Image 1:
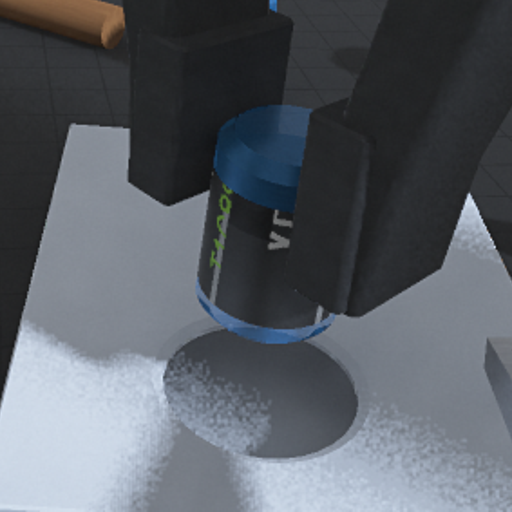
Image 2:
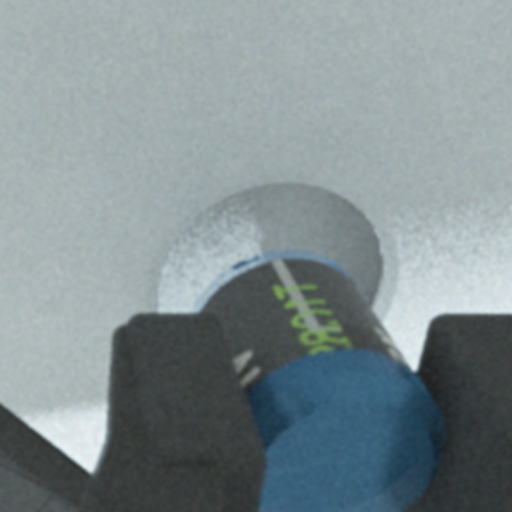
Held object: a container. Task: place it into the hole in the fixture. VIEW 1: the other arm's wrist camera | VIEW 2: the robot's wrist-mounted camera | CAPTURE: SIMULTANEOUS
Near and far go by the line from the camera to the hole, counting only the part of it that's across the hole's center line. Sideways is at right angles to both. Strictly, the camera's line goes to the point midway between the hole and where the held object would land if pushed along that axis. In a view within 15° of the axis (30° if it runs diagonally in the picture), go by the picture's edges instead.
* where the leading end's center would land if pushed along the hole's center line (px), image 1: (256, 364)
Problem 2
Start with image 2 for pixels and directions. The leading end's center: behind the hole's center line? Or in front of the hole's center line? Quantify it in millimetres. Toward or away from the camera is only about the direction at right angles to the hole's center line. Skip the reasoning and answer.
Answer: 3 mm in front
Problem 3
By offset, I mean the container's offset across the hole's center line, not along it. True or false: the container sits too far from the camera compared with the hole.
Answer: False
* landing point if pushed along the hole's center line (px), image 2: (251, 277)
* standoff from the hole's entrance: 11 mm
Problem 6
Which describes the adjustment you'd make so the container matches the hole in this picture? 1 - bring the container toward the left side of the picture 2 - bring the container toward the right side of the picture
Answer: 2
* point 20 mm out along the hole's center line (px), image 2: (307, 376)
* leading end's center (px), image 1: (264, 304)
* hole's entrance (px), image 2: (271, 291)
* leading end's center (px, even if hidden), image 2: (268, 321)
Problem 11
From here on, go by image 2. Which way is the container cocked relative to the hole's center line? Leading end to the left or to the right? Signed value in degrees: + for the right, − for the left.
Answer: -2.3
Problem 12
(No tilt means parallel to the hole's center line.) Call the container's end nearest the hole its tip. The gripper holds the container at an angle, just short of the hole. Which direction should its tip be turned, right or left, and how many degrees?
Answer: Right, 2.3 degrees
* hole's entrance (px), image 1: (261, 380)
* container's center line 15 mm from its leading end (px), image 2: (303, 391)
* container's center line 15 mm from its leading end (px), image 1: (280, 220)
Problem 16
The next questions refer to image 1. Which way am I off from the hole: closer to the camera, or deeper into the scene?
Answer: Deeper into the scene.
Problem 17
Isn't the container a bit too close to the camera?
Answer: No
